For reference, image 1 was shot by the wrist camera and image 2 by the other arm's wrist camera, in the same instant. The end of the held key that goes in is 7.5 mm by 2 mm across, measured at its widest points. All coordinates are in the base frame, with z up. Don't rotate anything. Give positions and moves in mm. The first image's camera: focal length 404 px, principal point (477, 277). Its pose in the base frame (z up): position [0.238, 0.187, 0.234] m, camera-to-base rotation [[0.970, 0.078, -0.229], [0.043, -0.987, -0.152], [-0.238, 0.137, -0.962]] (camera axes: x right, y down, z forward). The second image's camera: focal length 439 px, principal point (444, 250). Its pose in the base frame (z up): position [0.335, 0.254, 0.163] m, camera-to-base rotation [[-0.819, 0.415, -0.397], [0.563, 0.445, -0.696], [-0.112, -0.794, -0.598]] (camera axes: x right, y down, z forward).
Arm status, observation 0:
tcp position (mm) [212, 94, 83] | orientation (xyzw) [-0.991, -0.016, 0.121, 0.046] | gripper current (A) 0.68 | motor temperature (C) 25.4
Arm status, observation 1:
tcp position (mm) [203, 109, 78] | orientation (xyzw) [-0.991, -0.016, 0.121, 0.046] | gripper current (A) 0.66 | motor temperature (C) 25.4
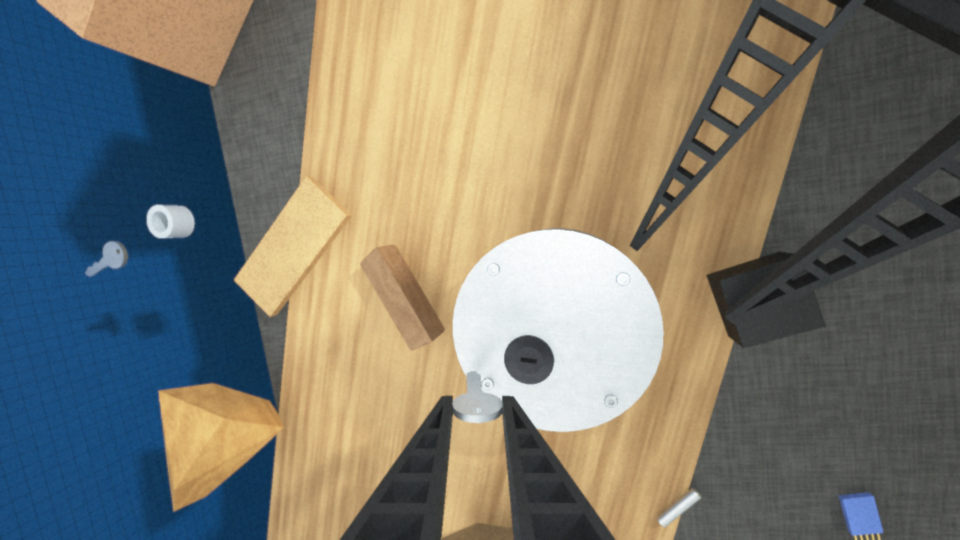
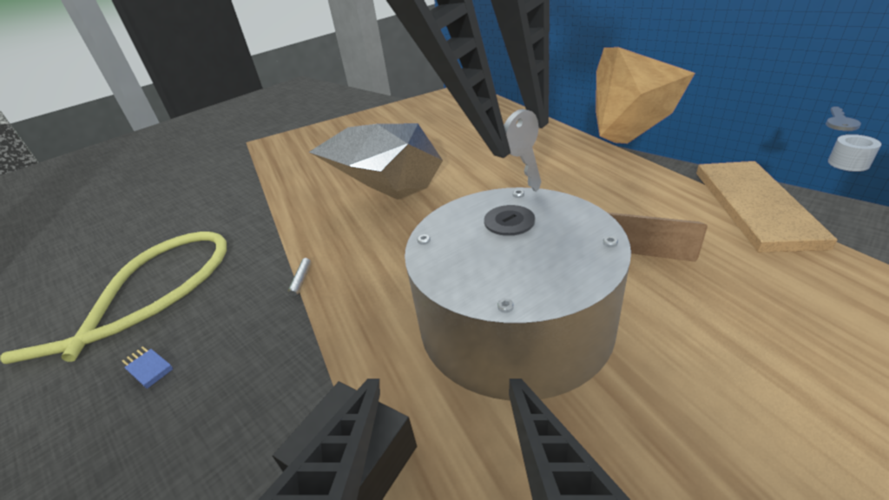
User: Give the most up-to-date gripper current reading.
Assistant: 0.66 A
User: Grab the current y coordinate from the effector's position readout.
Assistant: 109 mm
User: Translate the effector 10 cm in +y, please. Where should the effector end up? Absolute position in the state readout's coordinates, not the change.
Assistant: [203, 209, 78]
